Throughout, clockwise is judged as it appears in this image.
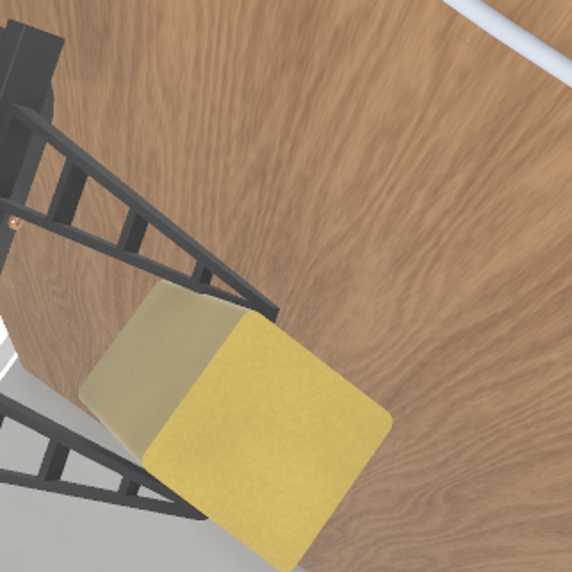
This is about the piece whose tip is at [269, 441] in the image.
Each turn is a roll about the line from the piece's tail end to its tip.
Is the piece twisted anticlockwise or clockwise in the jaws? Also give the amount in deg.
Clockwise, 19°
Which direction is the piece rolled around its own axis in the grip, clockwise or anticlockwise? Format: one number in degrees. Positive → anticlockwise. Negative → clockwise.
-19
